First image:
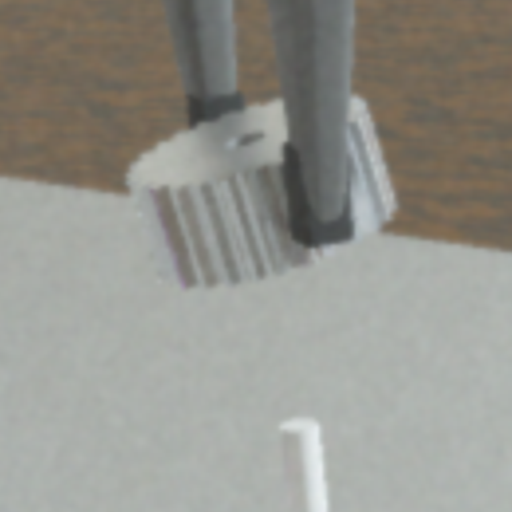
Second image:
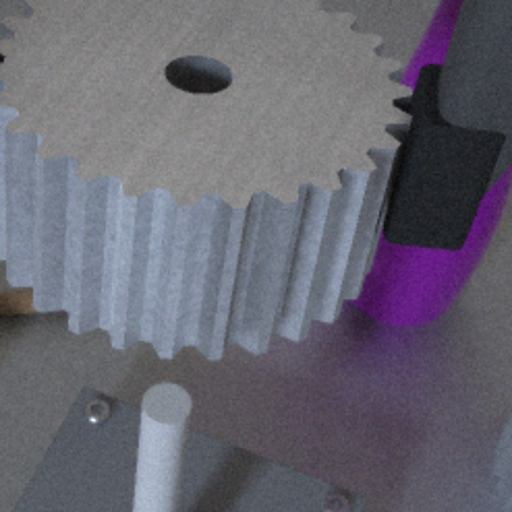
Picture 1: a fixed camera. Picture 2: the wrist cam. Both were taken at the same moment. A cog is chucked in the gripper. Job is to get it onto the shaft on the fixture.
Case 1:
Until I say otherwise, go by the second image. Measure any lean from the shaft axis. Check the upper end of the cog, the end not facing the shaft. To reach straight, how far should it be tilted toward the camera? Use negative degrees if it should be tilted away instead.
11.2°

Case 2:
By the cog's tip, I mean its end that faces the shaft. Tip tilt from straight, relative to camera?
11.2° toward the camera.

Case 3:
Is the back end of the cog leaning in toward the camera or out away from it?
away

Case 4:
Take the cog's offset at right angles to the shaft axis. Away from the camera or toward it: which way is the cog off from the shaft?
away

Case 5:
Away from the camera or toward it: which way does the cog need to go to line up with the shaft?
toward

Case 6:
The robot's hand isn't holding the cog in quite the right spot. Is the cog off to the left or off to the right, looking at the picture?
It's off to the left.
